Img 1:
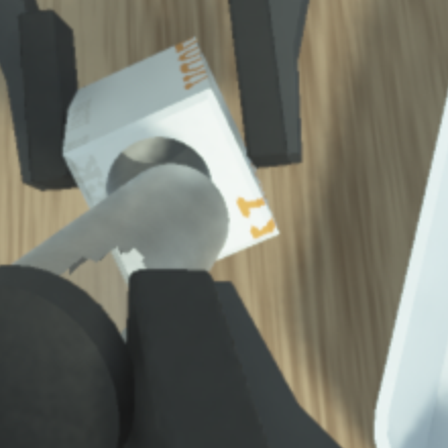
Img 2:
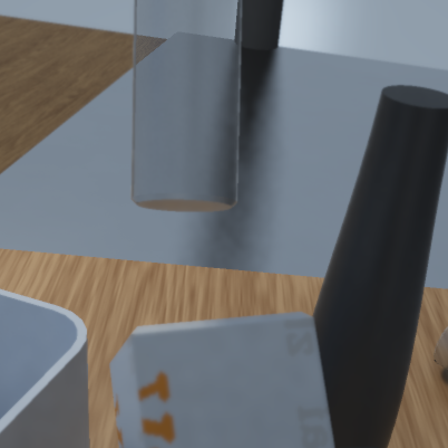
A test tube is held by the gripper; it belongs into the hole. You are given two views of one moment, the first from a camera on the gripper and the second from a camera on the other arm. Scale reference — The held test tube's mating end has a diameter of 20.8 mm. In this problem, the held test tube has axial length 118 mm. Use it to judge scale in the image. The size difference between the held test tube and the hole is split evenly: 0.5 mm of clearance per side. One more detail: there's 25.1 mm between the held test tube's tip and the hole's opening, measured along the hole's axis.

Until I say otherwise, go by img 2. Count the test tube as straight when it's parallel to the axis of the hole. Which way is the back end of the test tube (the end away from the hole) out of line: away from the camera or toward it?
Toward it
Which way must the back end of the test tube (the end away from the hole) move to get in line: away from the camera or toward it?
Away from the camera
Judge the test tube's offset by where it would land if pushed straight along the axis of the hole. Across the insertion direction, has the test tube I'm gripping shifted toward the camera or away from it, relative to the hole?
It has shifted toward the camera.
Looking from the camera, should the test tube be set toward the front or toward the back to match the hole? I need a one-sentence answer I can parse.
It should be set toward the back.
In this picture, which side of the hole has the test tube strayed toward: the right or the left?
It has strayed toward the left.
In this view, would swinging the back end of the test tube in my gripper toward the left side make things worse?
No
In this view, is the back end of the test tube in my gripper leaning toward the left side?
No
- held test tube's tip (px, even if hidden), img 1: (173, 219)
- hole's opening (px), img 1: (159, 188)
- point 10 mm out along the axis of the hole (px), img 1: (161, 203)
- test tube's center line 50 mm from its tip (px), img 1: (123, 272)
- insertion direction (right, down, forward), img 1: [0.07, -0.20, 0.98]
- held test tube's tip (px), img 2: (184, 206)
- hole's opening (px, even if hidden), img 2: (212, 331)
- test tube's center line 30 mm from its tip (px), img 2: (187, 49)
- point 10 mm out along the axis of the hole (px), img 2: (205, 281)
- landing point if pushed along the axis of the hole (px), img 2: (201, 331)
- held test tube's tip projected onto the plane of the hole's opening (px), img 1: (167, 178)
